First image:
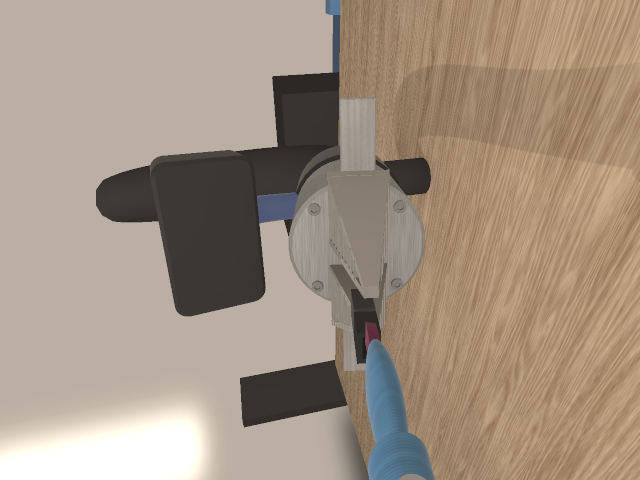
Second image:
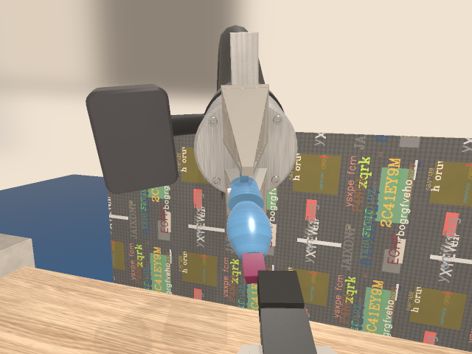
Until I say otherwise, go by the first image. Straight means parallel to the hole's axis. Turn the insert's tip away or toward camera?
toward
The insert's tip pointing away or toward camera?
away
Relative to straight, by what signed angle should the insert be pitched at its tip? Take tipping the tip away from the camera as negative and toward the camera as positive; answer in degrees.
+3°
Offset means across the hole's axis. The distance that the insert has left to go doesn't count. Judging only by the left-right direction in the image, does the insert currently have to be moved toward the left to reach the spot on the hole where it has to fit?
Yes
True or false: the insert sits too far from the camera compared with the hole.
False
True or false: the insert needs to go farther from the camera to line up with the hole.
True
